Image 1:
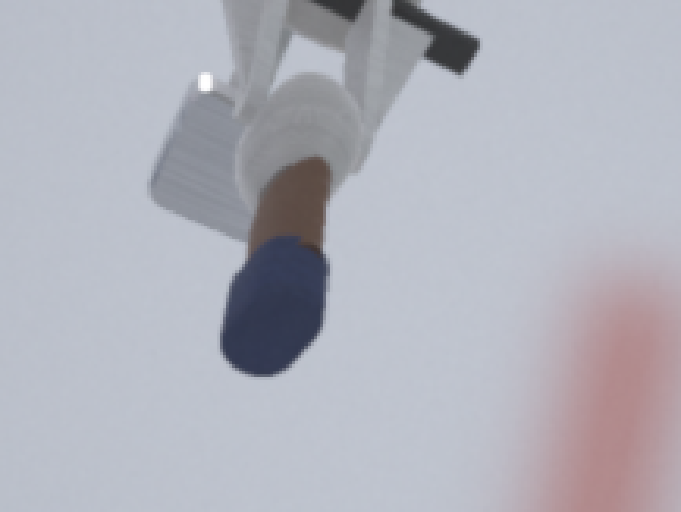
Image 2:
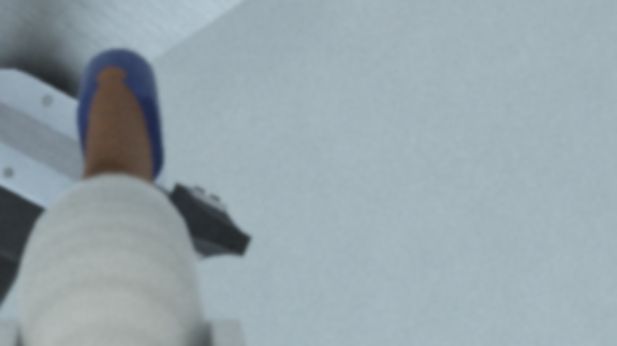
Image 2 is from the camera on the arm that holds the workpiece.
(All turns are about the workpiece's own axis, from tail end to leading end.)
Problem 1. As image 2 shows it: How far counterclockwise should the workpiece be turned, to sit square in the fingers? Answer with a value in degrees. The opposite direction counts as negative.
-9

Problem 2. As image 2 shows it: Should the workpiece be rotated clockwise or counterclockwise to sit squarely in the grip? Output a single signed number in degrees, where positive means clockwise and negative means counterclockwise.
+9

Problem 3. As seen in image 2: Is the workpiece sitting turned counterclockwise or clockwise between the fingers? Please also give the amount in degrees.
9° counterclockwise
